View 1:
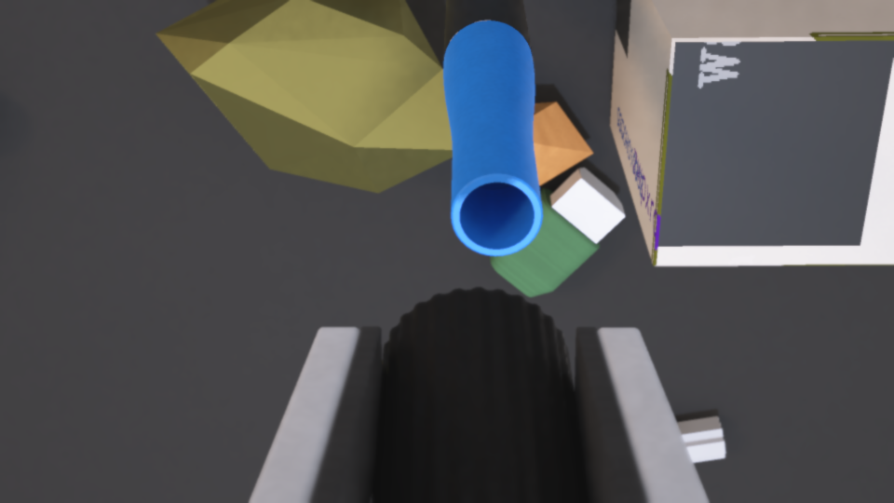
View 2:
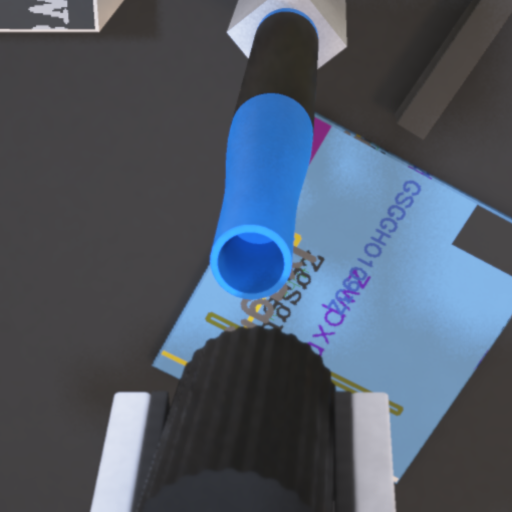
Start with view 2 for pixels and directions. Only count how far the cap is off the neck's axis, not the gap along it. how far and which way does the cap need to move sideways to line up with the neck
3.0 mm left

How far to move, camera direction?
0.9 mm toward the camera.

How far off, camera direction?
0.9 mm too far from the camera.

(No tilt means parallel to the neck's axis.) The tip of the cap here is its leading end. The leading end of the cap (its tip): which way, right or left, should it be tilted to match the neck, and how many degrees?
Left, 2°

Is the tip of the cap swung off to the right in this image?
Yes.

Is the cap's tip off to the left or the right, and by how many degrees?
The right, 2°

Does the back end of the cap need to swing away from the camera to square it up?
Yes

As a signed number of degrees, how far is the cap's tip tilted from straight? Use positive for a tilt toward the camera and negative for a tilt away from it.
-5°

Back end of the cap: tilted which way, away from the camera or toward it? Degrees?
Toward the camera, 5°
